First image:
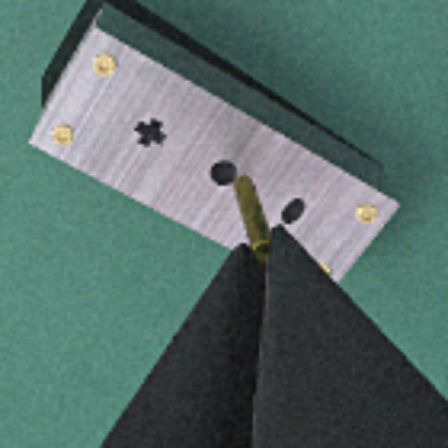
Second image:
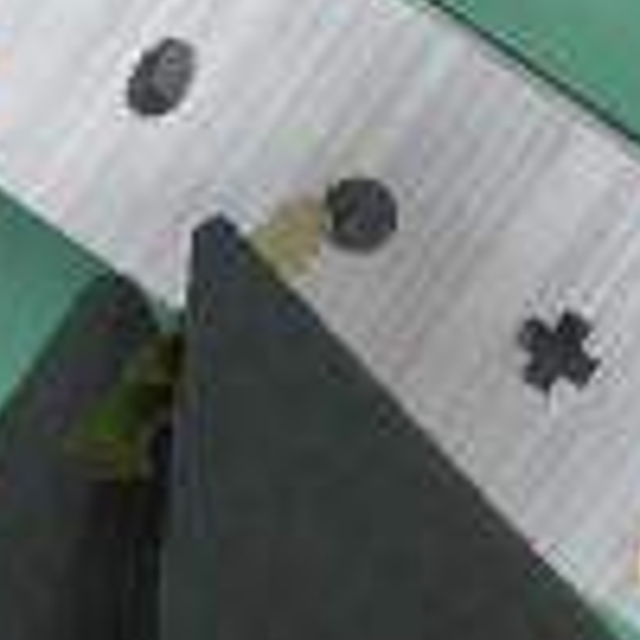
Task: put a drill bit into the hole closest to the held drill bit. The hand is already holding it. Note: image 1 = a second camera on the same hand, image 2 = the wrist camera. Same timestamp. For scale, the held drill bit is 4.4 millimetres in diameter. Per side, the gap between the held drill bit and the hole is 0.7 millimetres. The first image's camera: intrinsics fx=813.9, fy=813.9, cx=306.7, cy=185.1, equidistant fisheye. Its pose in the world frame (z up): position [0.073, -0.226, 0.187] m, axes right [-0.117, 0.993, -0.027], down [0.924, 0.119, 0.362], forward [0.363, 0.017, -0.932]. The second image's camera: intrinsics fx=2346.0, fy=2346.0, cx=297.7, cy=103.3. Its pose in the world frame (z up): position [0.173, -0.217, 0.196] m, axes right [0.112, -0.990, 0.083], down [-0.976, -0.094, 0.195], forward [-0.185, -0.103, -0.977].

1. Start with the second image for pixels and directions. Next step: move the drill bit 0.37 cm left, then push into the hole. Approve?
Not yet. That move goes the wrong way. Tilt the drill bit's back end 4.1° right and 2.1° up in the image, pivoting on its leading end. Move the drill bit 0.37 cm right. Then slide it straight in.
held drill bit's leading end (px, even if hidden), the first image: (243, 183)
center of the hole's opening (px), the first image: (223, 173)
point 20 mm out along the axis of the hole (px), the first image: (228, 221)
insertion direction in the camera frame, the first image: [-0.13, -0.46, 0.88]
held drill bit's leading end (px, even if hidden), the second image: (303, 222)
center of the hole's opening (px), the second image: (358, 215)
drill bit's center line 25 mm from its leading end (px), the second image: (243, 293)
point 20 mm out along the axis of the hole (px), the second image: (342, 256)
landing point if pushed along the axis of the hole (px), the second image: (308, 213)
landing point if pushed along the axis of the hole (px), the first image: (241, 172)

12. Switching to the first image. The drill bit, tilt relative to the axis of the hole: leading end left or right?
left

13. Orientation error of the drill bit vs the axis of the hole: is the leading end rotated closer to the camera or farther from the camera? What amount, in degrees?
1.8° farther

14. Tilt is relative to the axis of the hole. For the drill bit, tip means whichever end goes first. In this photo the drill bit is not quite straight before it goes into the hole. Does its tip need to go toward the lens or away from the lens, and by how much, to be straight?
Toward the lens, 1.8°
